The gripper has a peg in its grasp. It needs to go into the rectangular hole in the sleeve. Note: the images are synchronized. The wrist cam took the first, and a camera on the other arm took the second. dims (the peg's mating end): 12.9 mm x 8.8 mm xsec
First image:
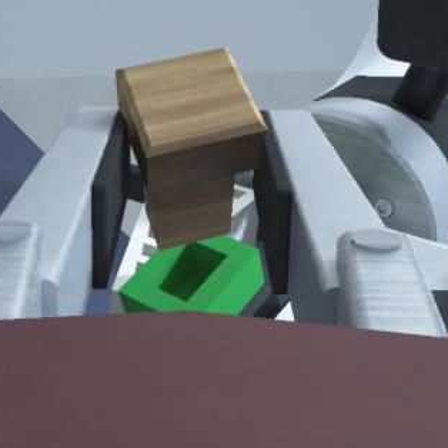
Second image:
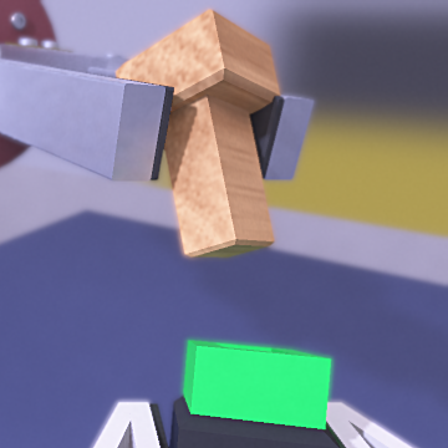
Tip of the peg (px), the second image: (231, 251)
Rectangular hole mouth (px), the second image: (249, 347)
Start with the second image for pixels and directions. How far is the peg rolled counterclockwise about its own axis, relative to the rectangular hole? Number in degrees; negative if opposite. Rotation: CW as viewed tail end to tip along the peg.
-36
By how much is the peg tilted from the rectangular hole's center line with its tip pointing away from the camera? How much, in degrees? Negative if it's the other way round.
-1
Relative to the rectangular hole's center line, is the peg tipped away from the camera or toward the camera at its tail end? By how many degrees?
Away, 1°
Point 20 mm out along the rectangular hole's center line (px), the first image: (168, 191)
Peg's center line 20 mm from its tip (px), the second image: (207, 130)
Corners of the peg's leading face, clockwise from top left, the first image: (149, 214), (212, 199), (225, 233), (161, 249)
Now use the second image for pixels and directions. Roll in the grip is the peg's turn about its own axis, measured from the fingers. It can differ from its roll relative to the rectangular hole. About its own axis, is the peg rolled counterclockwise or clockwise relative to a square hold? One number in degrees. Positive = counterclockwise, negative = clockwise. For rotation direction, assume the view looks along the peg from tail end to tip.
+18
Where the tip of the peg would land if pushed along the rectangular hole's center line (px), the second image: (223, 344)
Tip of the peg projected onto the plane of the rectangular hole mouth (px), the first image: (201, 280)
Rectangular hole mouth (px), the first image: (188, 269)
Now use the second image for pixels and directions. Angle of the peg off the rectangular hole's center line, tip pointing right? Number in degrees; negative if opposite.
+16
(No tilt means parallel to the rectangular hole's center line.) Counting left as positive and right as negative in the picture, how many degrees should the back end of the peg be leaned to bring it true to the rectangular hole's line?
-16°
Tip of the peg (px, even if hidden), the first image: (187, 224)
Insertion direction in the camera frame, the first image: [0.19, 0.79, 0.58]
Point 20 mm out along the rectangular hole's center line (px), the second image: (260, 218)
